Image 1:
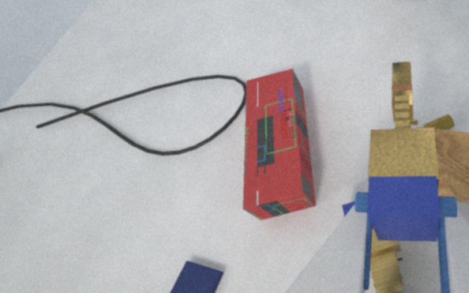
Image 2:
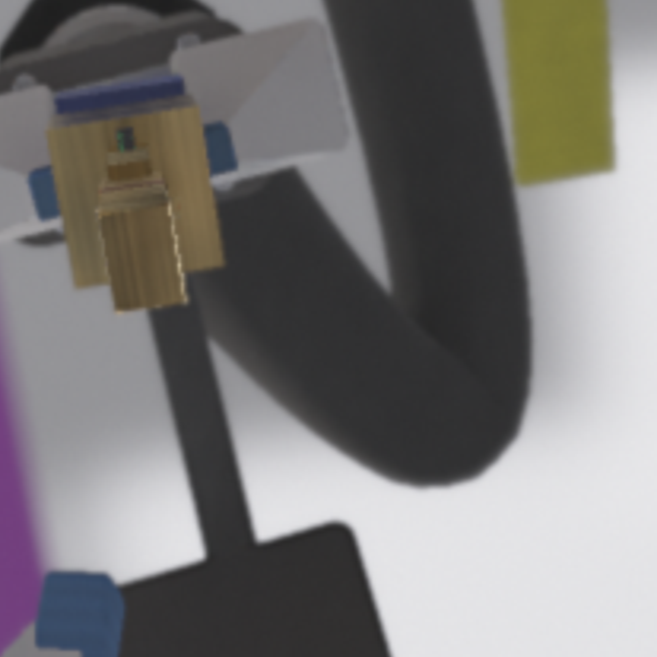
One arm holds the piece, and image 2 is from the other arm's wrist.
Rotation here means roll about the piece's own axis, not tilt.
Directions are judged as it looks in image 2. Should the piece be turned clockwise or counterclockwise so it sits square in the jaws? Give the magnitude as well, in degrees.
Counterclockwise, 6°
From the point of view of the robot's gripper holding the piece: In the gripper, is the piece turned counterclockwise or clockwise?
Counterclockwise
